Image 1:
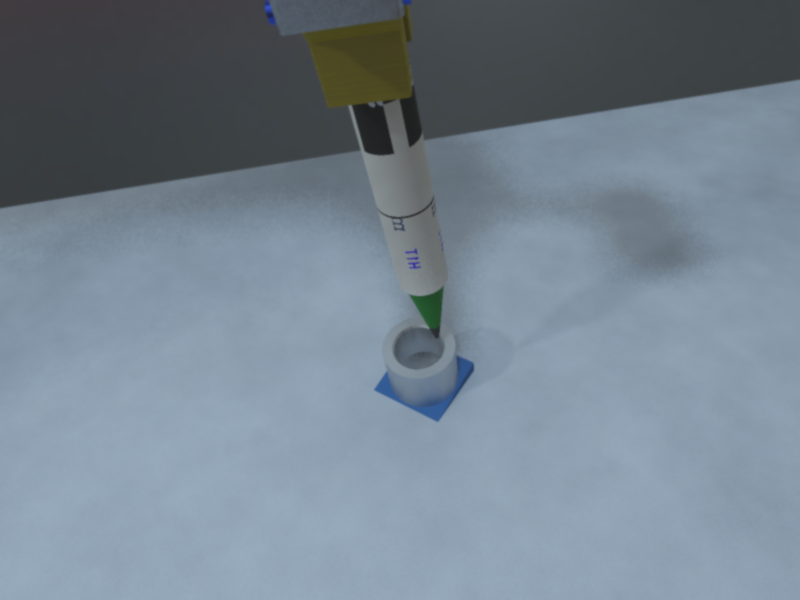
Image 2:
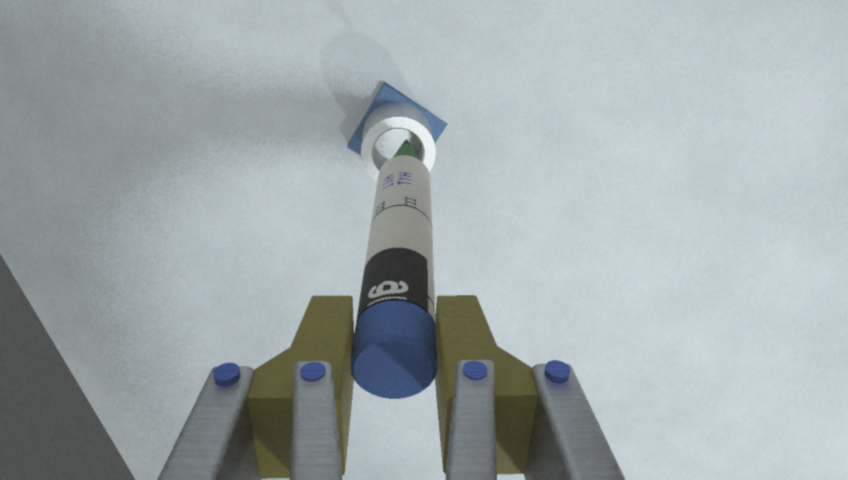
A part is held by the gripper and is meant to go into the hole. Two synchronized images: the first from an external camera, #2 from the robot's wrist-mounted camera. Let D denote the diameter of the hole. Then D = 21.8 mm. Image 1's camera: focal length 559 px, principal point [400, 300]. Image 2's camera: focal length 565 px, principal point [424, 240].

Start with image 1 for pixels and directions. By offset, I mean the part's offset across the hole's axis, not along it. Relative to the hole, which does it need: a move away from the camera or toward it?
away

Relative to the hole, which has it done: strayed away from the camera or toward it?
toward

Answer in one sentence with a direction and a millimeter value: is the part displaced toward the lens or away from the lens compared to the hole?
It is displaced 4.0 mm toward the lens.

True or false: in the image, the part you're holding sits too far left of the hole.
False

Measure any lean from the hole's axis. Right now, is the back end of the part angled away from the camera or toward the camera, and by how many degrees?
Away from the camera, 4 degrees

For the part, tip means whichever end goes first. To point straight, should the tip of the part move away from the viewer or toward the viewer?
away

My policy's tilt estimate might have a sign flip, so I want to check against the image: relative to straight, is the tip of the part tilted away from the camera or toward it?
The tip is tilted toward the camera.

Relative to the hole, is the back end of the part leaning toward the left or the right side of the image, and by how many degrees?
Toward the left side, 3 degrees
